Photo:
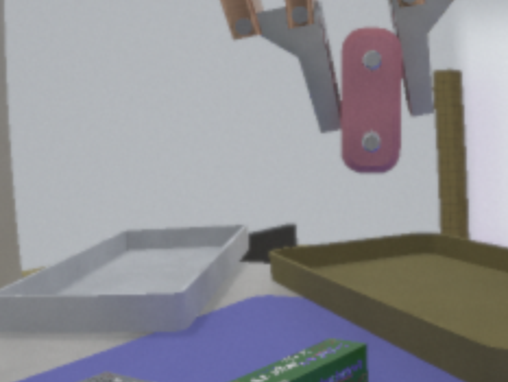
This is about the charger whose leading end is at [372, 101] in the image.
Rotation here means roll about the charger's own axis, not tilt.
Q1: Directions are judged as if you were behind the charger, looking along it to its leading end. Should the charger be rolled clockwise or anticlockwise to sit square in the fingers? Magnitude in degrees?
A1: clockwise, 11°
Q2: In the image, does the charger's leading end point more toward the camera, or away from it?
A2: toward
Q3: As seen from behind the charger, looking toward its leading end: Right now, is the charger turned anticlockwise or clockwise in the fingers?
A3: anticlockwise
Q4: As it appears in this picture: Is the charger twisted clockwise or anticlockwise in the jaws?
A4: clockwise
